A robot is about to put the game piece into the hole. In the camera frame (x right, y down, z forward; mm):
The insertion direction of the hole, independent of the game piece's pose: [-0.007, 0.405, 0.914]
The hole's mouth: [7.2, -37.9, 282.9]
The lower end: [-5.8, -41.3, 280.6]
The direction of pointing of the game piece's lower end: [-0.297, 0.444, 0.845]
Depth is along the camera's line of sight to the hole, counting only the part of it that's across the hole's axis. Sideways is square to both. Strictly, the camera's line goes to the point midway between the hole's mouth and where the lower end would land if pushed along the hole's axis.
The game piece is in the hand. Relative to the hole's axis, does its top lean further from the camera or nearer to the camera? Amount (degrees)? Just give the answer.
4° further
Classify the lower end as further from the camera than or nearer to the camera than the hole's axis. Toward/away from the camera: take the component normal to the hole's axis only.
further
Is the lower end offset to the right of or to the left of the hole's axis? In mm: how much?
13.1 mm left
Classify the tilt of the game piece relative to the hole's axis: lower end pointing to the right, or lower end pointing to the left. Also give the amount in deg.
17° left
